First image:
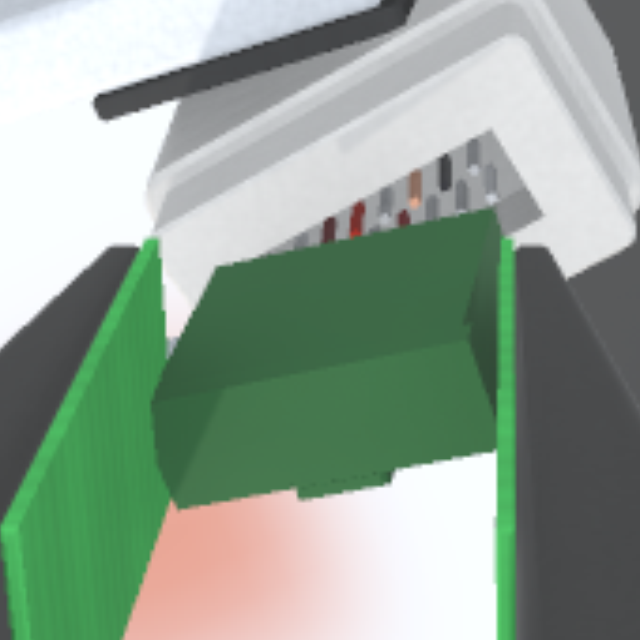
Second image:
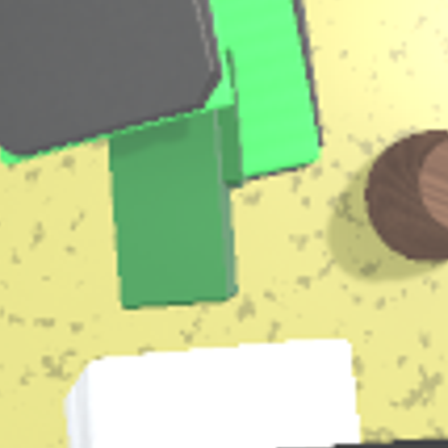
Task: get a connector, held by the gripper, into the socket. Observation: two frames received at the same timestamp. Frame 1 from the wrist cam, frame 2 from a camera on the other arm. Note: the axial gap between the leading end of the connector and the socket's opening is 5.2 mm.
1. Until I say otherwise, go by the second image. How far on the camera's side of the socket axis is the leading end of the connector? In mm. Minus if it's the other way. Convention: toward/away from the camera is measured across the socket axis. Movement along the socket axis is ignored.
2
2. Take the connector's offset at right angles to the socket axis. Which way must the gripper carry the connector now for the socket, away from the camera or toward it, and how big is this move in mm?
Away from the camera, 2 mm.
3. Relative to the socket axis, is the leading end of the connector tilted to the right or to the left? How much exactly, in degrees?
Left, 1.6°
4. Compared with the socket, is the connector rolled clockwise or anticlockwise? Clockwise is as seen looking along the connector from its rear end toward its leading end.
Clockwise
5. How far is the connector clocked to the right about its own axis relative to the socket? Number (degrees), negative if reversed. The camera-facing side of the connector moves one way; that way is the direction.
-13.6
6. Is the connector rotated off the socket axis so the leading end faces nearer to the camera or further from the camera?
Further
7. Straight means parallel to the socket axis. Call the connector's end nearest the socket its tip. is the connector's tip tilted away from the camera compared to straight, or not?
yes
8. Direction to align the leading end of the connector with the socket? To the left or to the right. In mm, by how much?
0 mm
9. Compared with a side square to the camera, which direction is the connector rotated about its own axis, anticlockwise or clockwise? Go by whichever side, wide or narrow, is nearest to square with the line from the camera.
Clockwise
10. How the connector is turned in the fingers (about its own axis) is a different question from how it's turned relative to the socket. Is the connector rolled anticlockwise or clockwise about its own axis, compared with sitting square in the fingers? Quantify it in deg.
Anticlockwise, 16.3°
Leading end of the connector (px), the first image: (370, 281)
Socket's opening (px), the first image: (393, 240)
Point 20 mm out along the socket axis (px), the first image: (385, 361)
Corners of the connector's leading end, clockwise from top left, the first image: (216, 264), (494, 204), (525, 298), (252, 354)
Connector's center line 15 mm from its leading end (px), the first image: (330, 392)
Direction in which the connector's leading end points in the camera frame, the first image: [0.11, -0.50, 0.86]
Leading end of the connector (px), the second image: (185, 302)
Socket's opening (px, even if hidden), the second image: (188, 369)
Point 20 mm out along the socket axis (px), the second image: (162, 126)
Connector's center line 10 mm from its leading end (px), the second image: (175, 174)
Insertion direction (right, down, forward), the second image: [0.10, 0.99, 0.06]
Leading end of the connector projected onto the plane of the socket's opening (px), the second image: (192, 367)
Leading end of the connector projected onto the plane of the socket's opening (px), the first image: (372, 253)
